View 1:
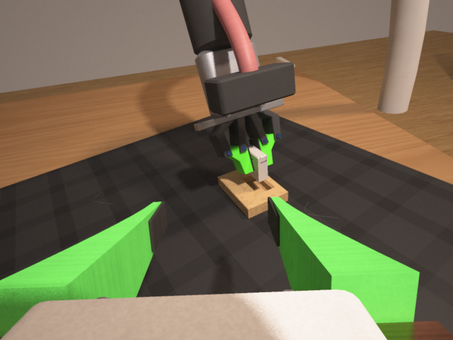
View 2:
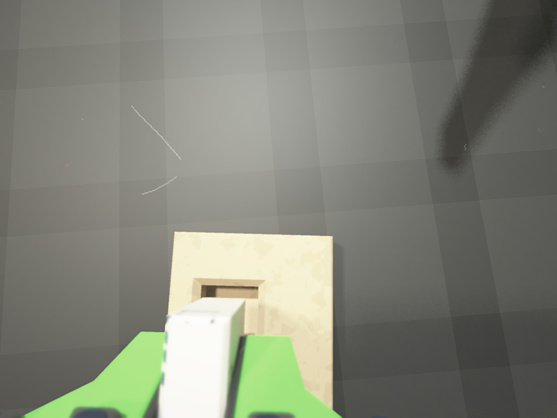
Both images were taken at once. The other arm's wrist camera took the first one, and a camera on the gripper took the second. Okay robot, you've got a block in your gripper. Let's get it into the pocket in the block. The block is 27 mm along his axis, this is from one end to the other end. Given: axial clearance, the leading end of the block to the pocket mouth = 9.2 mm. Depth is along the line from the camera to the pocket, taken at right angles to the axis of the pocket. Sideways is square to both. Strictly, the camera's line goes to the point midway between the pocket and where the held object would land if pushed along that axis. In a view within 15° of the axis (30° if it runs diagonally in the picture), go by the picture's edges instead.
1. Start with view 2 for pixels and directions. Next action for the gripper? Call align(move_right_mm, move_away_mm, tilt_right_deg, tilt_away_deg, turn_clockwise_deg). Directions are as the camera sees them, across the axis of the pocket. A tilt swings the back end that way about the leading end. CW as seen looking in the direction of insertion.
align(0.0, 1.0, 0, 0, 0)
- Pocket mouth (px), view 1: (256, 181)
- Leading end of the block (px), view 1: (256, 175)
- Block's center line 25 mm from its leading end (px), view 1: (255, 153)
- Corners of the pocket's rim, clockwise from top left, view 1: (241, 177), (254, 172), (272, 186), (258, 192)
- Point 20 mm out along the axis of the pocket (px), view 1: (255, 165)
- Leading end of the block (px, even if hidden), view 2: (222, 352)
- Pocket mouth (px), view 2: (225, 346)
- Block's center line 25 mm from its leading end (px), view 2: (195, 397)
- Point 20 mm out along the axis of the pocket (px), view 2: (210, 372)
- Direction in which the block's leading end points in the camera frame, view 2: [-0.01, 0.16, 0.99]
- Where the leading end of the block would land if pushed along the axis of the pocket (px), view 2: (228, 343)
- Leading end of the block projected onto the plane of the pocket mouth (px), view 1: (256, 182)
